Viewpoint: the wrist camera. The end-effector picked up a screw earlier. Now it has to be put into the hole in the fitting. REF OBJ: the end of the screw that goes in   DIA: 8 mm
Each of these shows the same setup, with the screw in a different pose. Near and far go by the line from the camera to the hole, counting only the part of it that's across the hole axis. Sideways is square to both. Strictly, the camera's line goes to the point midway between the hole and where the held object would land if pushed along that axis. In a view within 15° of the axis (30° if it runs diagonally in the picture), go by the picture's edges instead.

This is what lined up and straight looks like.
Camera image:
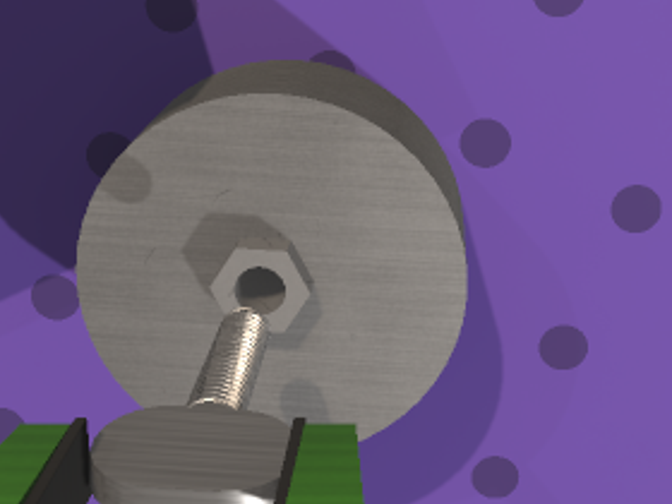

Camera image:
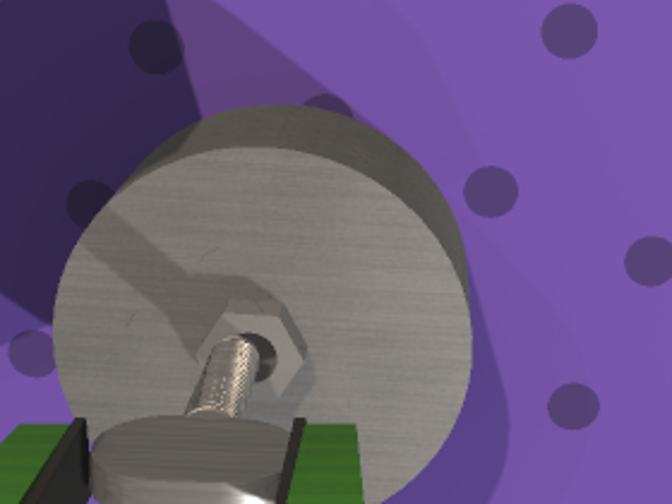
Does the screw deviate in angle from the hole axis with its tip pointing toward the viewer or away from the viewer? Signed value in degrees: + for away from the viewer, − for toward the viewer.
8
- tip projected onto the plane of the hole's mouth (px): (235, 357)

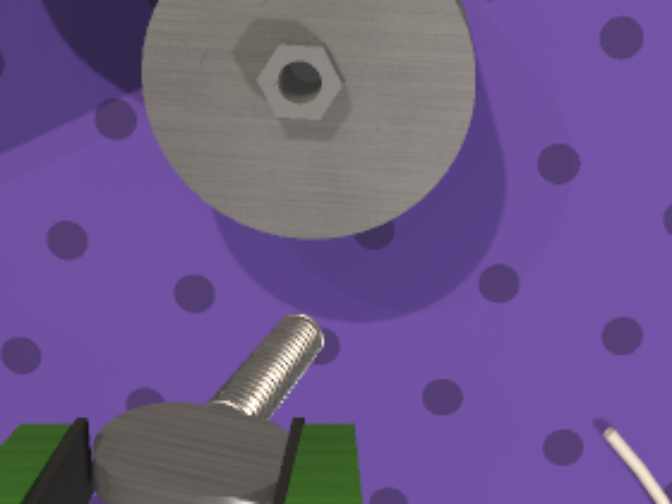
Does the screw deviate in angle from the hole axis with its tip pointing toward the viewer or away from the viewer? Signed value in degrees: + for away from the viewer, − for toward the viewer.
-5
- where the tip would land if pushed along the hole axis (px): (332, 215)

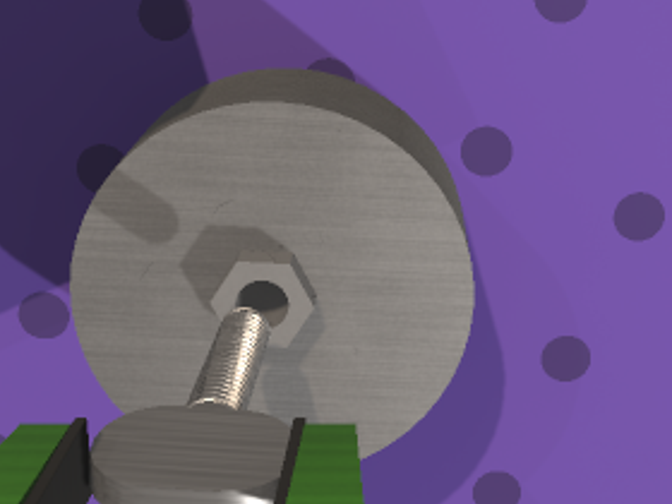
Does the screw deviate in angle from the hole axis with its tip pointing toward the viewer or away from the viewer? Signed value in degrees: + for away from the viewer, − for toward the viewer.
-1
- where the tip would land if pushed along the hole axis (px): (253, 305)

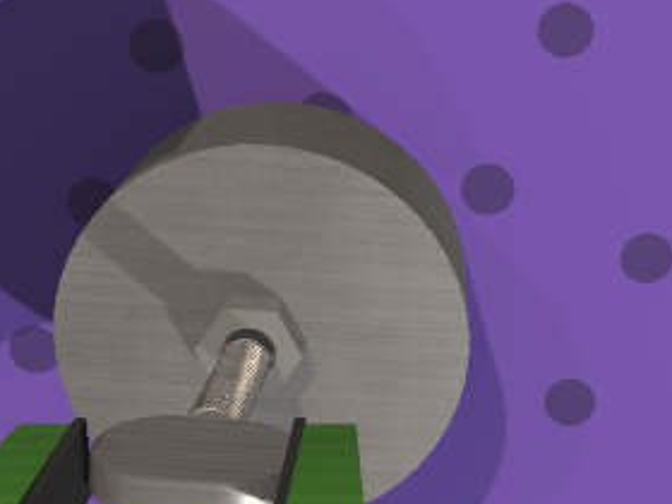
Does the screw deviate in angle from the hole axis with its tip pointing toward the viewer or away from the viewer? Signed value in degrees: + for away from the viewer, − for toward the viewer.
8
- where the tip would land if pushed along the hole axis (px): (248, 354)

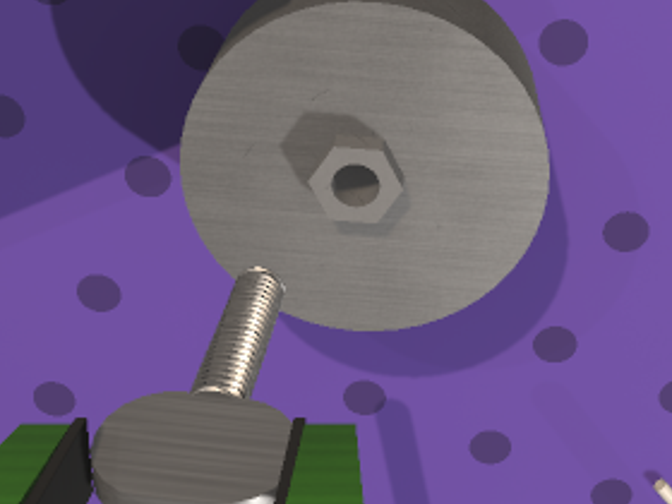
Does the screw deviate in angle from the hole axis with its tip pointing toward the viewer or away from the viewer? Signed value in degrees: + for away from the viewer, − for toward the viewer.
-3
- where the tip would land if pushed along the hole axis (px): (287, 192)

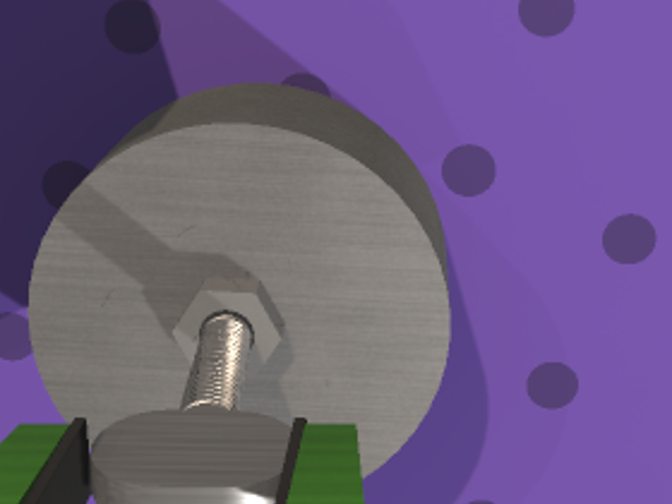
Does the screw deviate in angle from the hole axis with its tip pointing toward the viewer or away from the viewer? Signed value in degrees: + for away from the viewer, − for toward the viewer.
3
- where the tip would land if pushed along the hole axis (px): (226, 336)

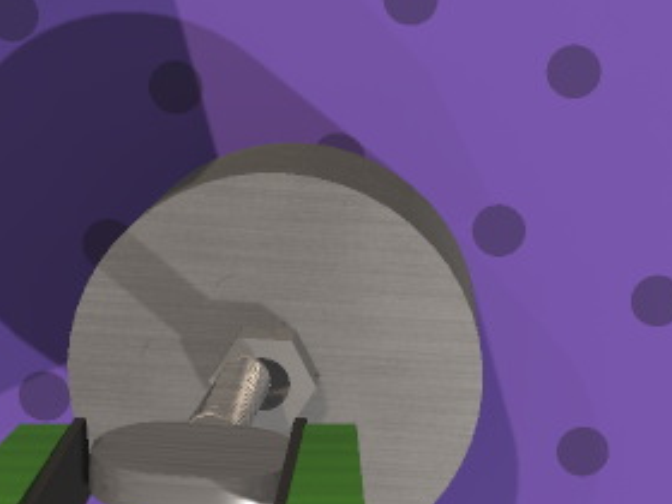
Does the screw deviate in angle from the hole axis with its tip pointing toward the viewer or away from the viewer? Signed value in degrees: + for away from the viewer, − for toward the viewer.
6
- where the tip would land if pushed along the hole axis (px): (248, 374)
